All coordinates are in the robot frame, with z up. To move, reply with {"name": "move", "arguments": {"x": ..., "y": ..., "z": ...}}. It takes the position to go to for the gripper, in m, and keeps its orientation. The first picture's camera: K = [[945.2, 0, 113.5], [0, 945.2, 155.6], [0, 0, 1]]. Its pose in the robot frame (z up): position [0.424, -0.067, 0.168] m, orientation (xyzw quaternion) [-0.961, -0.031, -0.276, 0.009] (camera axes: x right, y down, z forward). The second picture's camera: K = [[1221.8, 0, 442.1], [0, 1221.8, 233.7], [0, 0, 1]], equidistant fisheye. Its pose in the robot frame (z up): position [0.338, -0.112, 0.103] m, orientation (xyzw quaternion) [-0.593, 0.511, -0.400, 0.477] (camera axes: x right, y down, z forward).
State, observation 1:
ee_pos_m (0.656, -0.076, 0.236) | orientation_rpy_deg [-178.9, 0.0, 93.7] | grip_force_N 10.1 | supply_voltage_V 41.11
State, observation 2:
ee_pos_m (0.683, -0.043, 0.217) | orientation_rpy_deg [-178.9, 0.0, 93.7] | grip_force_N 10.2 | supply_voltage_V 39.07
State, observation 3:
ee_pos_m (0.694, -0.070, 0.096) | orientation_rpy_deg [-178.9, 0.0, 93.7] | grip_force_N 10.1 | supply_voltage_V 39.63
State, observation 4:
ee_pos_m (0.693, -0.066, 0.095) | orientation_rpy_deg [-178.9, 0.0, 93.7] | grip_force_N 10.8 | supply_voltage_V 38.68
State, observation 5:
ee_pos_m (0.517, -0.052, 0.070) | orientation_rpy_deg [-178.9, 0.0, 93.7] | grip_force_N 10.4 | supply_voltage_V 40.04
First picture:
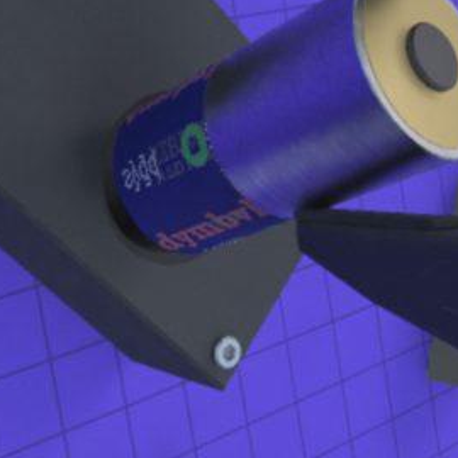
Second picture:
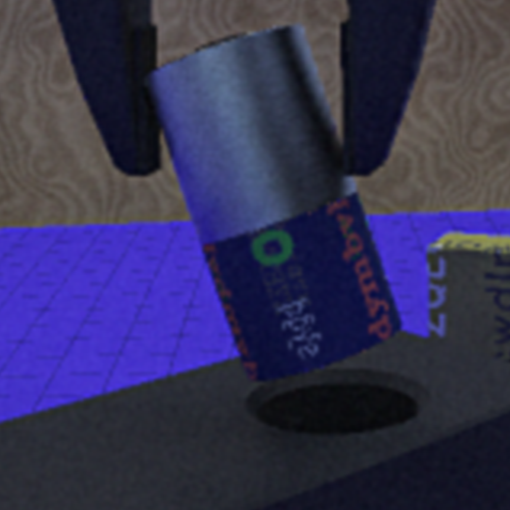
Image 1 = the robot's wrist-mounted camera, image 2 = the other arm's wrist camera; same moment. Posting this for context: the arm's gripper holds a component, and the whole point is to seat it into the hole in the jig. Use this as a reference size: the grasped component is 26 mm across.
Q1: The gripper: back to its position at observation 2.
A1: {"name": "move", "arguments": {"x": 0.683, "y": -0.043, "z": 0.217}}
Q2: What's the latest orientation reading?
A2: [-178.9, 0.0, 93.7]
